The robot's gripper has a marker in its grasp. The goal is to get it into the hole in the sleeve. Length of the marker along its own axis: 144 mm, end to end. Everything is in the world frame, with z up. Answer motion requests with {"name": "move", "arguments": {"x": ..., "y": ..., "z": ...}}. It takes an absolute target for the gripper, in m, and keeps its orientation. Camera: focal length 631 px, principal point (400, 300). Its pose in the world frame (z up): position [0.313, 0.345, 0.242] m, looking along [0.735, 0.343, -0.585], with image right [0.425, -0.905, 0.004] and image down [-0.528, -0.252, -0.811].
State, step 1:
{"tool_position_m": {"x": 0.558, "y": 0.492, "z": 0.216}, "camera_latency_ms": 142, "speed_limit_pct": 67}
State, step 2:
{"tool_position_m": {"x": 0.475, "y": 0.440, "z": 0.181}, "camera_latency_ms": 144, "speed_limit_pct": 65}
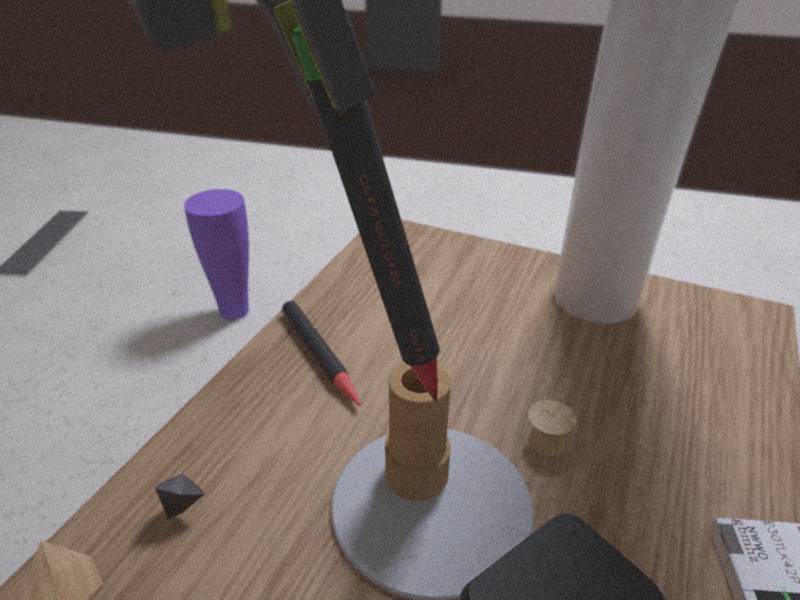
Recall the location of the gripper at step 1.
{"x": 0.558, "y": 0.492, "z": 0.216}
